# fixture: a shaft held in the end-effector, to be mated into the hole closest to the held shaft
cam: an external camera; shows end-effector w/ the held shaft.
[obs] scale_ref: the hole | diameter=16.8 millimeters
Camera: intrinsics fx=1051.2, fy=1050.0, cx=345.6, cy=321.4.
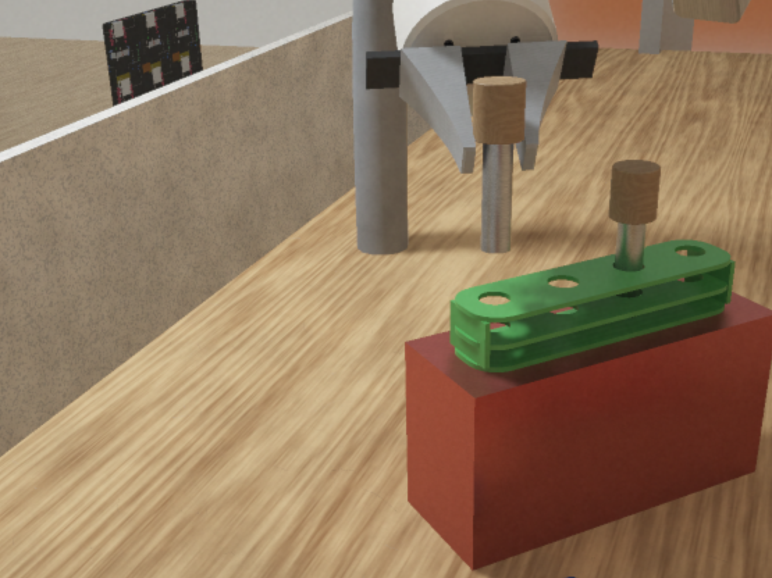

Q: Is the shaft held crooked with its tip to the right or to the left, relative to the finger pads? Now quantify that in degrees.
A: 1° left
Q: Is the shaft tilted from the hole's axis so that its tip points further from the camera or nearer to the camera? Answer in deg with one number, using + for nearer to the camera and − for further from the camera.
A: +3
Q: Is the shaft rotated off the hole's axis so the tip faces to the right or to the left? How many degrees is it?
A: 0°
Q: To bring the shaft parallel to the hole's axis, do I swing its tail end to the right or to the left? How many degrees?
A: 0°
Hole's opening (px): [494, 297]
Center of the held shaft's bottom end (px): [495, 249]
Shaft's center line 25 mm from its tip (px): [496, 200]
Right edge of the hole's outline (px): [511, 298]
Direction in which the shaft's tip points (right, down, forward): [0.03, 0.93, 0.37]
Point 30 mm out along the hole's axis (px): [495, 242]
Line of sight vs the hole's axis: 66°
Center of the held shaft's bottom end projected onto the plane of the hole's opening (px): [494, 298]
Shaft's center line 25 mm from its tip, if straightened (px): [496, 201]
